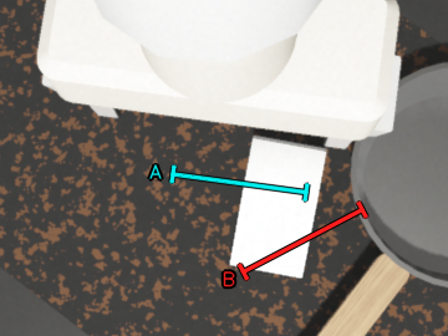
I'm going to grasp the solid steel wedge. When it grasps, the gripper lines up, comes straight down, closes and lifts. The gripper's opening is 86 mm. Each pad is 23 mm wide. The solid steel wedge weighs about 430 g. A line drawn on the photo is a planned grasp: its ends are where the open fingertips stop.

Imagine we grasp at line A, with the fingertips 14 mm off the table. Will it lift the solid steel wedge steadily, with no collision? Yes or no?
No
